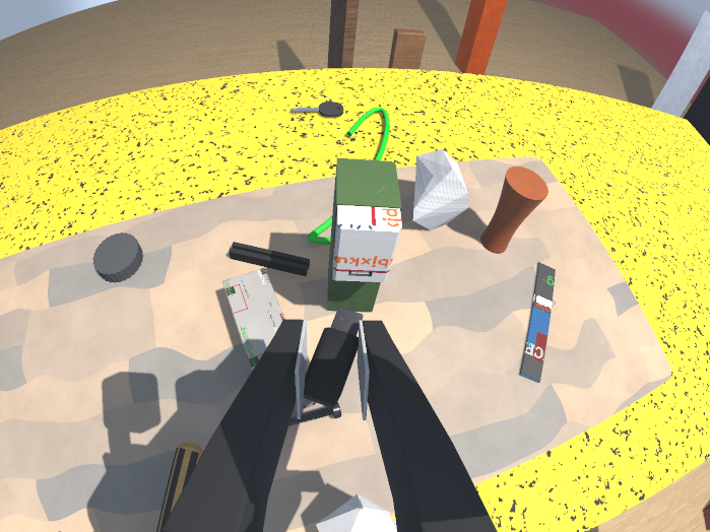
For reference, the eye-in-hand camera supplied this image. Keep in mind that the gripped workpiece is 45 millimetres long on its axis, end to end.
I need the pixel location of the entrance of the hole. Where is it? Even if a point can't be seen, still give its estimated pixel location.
(360, 273)
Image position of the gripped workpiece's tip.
(350, 312)
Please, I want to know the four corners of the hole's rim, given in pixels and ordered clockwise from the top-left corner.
(349, 270), (372, 271), (371, 276), (348, 275)
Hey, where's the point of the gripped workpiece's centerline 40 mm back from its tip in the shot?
(320, 390)
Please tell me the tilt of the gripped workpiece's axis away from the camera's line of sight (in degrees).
64°
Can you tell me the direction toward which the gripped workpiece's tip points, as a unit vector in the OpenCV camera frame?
[0.34, -0.83, 0.44]
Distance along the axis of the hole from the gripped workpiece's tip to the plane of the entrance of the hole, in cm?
3.02 cm
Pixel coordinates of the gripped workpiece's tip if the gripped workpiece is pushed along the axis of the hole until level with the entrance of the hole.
(350, 259)
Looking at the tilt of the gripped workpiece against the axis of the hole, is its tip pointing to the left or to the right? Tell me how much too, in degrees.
right, 19°
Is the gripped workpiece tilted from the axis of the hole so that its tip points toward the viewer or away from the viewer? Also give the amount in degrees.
0°
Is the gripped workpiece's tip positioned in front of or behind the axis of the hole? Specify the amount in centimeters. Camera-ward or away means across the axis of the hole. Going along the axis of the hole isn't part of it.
in front, 1.29 cm
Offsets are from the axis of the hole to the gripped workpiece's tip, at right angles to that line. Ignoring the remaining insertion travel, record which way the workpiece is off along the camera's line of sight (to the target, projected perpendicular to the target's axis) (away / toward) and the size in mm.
Toward, 12.9 mm
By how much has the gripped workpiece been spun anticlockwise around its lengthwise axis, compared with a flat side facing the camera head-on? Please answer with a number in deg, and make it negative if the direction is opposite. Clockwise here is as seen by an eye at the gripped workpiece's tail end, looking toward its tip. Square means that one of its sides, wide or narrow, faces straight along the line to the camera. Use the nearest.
7
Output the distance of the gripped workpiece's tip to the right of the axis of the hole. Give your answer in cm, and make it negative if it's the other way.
-0.51
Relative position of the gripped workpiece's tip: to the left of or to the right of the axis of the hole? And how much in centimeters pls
left, 0.51 cm
